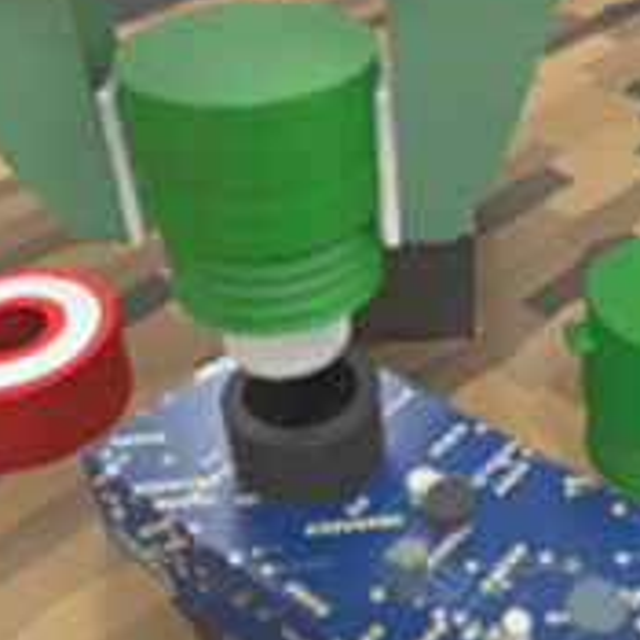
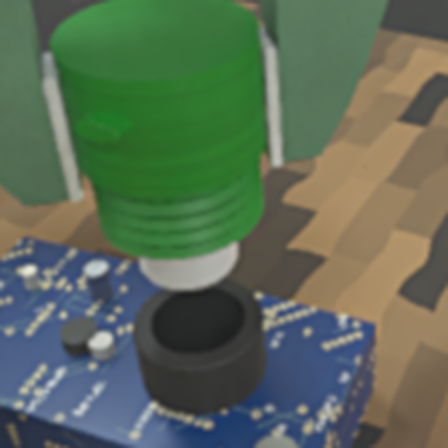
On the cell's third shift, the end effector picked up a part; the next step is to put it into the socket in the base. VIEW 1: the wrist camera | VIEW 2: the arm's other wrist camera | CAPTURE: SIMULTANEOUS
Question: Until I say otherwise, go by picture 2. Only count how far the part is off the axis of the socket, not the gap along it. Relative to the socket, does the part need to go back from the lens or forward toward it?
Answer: Forward toward the lens, 3 mm.
